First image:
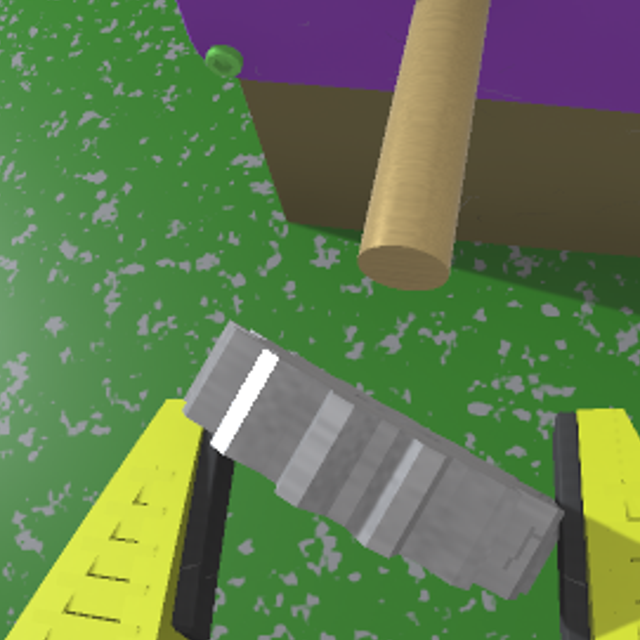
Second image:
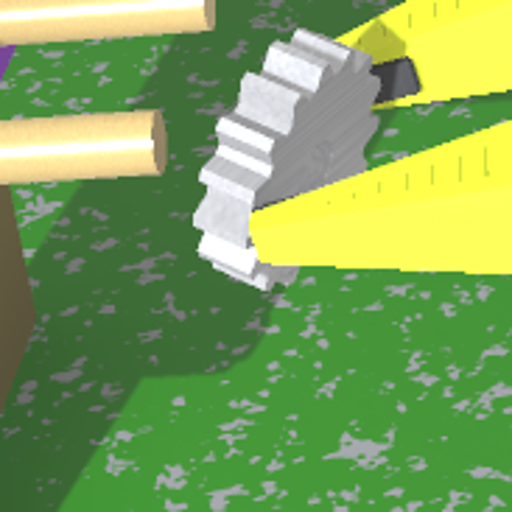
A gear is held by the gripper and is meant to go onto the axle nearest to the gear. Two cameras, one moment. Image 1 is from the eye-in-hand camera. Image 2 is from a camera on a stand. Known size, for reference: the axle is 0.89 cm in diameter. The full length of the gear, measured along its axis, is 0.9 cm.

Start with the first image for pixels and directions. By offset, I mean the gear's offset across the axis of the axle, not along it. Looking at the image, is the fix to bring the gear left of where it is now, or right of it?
The fix is to bring it left.
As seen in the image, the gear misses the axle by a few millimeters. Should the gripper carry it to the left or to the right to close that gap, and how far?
To the left, 2.0 mm
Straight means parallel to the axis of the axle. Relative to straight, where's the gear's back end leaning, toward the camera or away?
It's leaning away from the camera.
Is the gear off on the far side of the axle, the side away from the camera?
Yes
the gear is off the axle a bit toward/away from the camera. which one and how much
away, 2.6 mm
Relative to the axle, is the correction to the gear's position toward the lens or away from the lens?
Toward the lens
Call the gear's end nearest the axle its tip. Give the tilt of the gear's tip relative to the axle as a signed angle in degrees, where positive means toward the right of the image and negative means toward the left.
+20.0°
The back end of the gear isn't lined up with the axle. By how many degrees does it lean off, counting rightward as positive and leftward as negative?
-20.0°
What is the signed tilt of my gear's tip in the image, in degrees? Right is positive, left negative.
20.0°
